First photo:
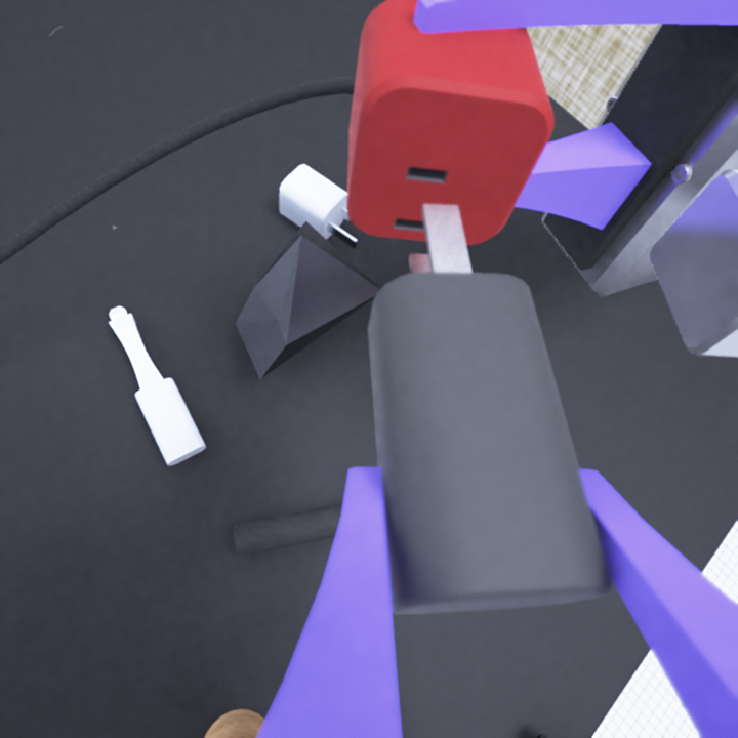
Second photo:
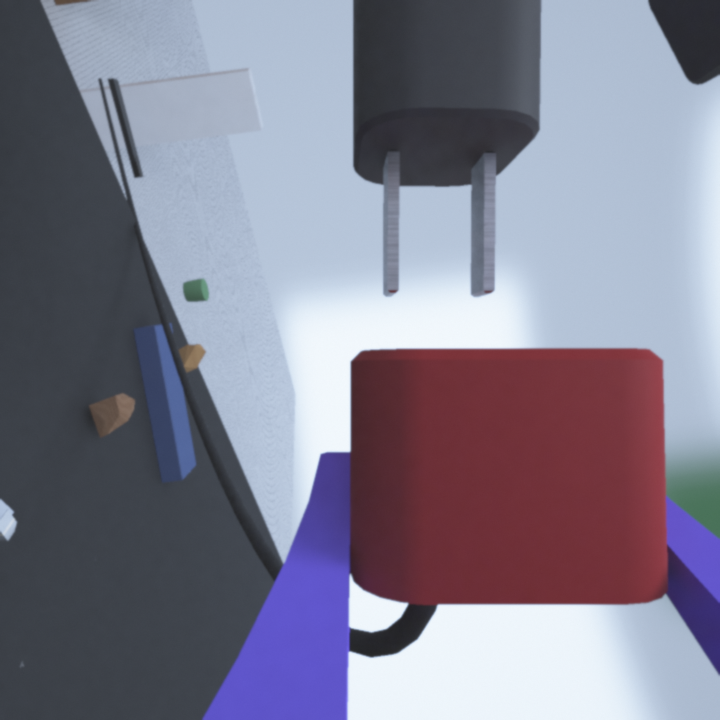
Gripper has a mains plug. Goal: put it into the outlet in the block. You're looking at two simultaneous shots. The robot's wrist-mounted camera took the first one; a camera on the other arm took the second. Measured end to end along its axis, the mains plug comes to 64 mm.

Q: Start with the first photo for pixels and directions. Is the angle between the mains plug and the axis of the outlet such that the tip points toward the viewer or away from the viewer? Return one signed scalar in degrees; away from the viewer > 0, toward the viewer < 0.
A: -1
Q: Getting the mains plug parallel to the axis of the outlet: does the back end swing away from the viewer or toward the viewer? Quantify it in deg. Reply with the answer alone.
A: Toward, 1°
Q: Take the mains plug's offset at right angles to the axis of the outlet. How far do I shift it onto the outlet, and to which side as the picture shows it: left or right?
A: 1.9 mm to the left
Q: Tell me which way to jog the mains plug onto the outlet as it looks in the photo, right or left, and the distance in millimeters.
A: Left, 1.9 millimeters
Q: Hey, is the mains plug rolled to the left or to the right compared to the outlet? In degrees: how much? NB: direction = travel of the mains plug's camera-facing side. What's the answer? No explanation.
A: Left, 2°
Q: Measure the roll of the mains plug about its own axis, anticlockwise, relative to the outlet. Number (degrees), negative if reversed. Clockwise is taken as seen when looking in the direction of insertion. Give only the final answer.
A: 2
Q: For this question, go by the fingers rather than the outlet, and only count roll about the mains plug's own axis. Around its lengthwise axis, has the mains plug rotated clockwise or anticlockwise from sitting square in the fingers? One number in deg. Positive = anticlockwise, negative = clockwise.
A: -5
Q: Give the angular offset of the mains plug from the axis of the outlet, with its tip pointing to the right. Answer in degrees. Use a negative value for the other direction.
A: -3
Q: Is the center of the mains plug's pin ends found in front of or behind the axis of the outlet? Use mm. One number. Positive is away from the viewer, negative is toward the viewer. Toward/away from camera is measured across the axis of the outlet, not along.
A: 0.5
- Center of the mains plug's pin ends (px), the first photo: (431, 232)
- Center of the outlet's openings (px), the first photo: (418, 201)
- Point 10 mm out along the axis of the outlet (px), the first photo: (421, 239)
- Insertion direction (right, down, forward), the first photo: [0.00, -0.87, 0.50]
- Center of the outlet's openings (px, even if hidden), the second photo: (434, 354)
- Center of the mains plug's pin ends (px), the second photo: (436, 295)
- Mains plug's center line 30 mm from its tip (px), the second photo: (437, 74)
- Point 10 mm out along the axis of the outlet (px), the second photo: (433, 283)
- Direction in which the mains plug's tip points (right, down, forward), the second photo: [0.00, 1.00, 0.03]
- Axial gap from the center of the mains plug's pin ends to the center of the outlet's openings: 8.0 mm
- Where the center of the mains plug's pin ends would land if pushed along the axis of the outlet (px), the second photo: (436, 353)
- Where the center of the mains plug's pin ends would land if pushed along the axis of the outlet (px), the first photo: (428, 202)
